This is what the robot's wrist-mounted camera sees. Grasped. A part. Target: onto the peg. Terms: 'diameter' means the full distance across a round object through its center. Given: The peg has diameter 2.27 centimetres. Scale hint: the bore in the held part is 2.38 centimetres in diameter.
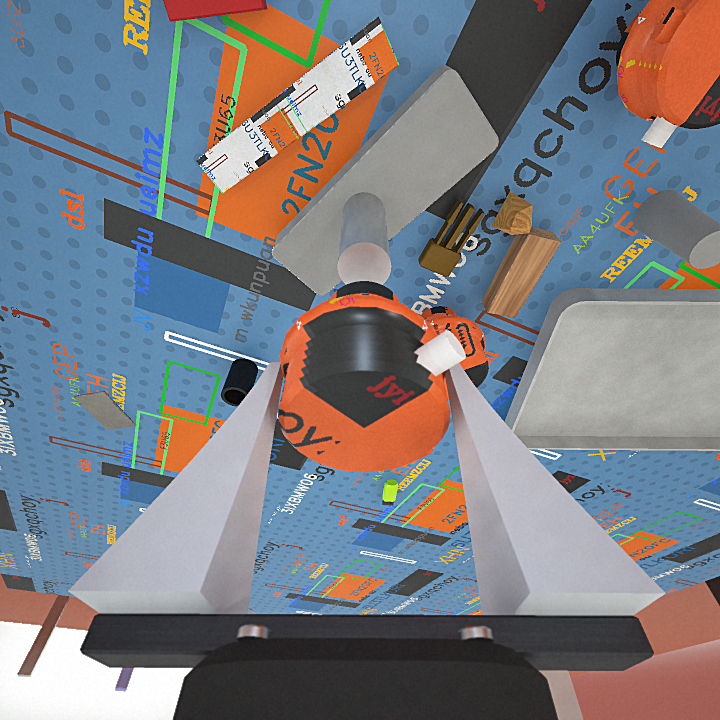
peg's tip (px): [364, 267]
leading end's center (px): [363, 313]
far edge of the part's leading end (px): [364, 342]
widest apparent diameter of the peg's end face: 54 px
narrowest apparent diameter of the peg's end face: 48 px
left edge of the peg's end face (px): [337, 268]
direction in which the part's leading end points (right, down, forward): [0.01, -0.67, 0.75]
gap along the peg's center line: 26.4 mm
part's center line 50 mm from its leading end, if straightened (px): [364, 415]
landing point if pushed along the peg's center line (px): [363, 278]
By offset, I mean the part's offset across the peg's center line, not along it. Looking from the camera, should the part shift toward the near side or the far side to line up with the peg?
Near side
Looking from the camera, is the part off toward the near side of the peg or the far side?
Far side
